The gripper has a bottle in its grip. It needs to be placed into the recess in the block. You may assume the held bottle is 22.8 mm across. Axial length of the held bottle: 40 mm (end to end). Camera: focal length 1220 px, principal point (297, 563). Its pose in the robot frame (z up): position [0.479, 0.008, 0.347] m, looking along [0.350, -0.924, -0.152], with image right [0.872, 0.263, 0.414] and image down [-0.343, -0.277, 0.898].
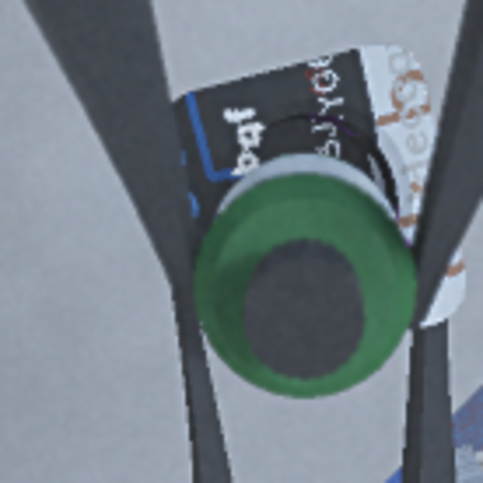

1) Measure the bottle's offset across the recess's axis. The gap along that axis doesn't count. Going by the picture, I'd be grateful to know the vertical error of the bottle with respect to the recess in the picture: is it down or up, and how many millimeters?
Down, 6.9 mm
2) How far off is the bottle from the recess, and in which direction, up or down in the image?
6.9 mm down
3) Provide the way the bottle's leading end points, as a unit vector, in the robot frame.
[0.46, -0.73, -0.49]
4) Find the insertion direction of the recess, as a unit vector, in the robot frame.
[0.29, -0.86, -0.41]
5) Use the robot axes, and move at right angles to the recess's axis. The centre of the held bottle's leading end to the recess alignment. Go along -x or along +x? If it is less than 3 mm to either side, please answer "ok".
+x
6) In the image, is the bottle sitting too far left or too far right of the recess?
Left
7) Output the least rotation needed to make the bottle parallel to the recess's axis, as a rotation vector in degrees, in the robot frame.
[-7, 3, -11]
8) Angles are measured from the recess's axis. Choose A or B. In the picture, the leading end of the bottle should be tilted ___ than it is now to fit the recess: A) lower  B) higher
A
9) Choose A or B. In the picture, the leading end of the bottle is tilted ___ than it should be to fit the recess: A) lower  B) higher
B
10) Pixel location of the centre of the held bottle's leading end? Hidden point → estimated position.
(305, 249)
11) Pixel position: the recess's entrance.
(315, 204)
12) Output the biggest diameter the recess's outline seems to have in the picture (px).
183
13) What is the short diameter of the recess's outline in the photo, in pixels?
173
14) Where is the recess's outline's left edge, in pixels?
(227, 204)
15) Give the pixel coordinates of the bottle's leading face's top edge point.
(305, 169)
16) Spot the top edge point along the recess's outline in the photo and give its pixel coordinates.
(315, 111)
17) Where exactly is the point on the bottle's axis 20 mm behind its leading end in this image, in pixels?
(304, 280)
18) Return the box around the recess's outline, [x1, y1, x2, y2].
[227, 112, 400, 294]
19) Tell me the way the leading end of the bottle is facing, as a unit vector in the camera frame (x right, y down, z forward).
[0.01, -0.40, 0.92]
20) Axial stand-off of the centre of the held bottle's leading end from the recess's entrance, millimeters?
Unclear when looking along the axis: about 24 to 43 mm. A look from the side would settle it.
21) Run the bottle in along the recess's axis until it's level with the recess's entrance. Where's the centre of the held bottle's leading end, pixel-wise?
(273, 253)
